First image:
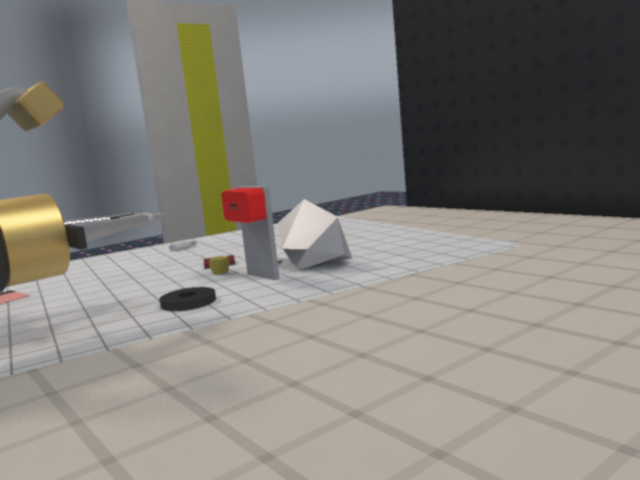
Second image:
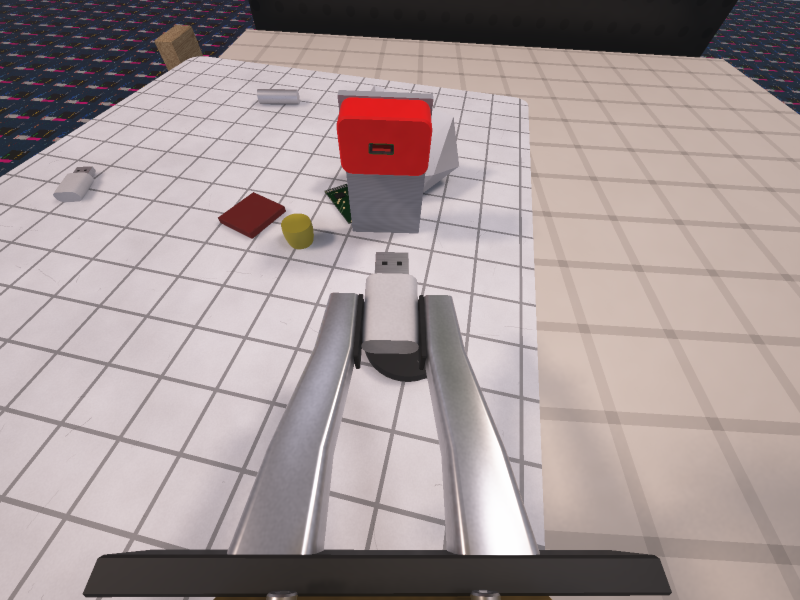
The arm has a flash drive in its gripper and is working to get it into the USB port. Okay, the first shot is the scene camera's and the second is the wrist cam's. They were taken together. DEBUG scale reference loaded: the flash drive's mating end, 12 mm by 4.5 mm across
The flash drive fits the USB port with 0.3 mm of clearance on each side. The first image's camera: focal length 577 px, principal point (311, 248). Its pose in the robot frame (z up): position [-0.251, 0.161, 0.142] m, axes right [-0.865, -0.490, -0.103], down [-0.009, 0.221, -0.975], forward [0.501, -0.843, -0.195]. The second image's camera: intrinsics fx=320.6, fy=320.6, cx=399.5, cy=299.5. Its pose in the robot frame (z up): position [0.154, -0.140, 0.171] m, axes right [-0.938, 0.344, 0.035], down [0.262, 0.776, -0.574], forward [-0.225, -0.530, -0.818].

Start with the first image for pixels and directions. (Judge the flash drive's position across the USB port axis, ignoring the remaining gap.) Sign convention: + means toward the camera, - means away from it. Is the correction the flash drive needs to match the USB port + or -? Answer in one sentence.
The correction is -.
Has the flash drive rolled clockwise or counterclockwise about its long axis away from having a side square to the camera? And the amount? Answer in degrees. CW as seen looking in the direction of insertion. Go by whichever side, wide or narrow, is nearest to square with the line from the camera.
Hard to tell from this view: somewhere between 27° clockwise and 8° counterclockwise. I'd look again from closer, or from another side.
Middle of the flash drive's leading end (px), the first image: (161, 215)
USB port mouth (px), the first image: (233, 206)
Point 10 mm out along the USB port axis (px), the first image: (225, 208)
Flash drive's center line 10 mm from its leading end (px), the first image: (151, 217)
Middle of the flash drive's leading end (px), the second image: (392, 255)
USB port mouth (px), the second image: (381, 149)
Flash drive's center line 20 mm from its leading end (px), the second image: (391, 300)
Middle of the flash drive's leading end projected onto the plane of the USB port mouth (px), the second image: (394, 140)
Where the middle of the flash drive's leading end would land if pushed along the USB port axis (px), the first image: (236, 201)
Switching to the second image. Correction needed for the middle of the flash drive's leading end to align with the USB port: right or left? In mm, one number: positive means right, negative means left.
-6.8
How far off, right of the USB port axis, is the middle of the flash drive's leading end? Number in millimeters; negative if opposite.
6.8
